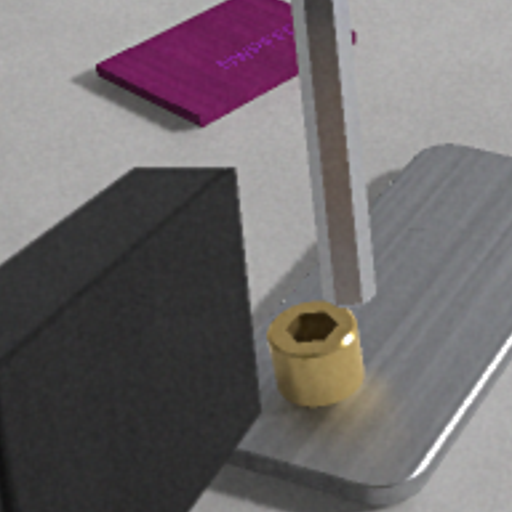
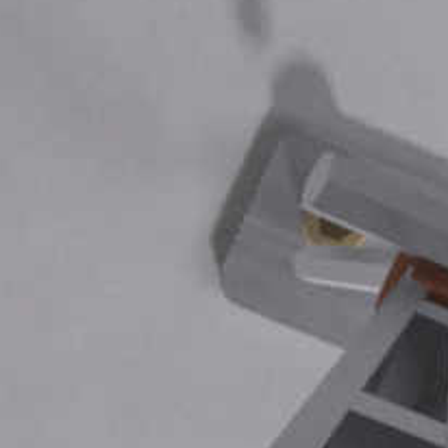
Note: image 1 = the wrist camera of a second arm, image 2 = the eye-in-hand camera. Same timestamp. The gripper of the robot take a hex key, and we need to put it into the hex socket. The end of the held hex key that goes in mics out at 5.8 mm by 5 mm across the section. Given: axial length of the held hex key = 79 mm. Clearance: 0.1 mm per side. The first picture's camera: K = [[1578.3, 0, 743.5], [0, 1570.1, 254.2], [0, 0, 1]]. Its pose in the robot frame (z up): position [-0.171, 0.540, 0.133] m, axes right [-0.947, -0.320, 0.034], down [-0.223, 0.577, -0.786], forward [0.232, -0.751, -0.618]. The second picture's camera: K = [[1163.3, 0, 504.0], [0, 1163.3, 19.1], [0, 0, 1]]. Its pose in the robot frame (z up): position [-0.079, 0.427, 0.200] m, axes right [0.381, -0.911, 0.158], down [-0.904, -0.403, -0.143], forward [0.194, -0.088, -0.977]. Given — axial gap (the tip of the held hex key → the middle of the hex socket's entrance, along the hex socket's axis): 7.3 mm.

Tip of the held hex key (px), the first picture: [350, 299]
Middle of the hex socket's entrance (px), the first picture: [311, 327]
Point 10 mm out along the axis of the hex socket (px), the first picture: [299, 260]
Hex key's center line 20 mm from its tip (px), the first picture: [332, 128]
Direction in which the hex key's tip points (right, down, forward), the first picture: [0.01, 0.94, 0.34]
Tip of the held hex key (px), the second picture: [310, 263]
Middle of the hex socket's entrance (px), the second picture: [336, 222]
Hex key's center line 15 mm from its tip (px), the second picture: [343, 266]
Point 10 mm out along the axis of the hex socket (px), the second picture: [337, 224]
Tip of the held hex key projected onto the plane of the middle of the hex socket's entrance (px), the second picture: [310, 260]
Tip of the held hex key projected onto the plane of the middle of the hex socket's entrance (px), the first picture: [357, 348]
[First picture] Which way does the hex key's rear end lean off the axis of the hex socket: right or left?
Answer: Right
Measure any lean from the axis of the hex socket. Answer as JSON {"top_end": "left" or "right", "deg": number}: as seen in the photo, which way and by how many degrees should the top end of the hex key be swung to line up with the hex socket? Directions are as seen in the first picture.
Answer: {"top_end": "left", "deg": 3}
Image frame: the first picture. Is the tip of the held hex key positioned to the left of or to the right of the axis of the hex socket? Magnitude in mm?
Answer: 4.7 mm right
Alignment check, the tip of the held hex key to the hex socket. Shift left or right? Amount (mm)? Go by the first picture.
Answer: 4.7 mm left
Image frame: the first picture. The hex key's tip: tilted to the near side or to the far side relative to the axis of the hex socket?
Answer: Near side
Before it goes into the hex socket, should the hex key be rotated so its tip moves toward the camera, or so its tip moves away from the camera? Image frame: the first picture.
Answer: It should be rotated so its tip moves away from the camera.
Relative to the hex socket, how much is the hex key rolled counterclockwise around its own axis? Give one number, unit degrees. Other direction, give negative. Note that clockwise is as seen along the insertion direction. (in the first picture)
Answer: 0
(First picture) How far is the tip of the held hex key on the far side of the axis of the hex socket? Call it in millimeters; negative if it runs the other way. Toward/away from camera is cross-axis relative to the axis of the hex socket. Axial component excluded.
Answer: -5.1
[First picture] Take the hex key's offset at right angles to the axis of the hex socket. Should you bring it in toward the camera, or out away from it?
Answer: Out away from it
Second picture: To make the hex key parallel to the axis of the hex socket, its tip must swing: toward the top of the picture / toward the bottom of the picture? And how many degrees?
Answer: 1° up
